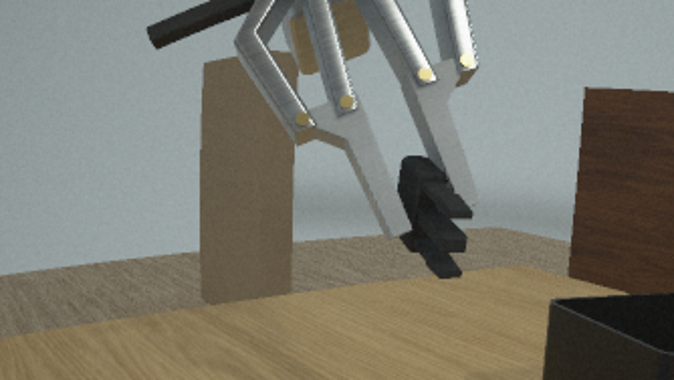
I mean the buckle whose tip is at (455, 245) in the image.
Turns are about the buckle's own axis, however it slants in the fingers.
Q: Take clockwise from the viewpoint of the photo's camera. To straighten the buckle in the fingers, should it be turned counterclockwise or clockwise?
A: Counterclockwise

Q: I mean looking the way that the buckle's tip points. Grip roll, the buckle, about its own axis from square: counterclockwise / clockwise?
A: Counterclockwise
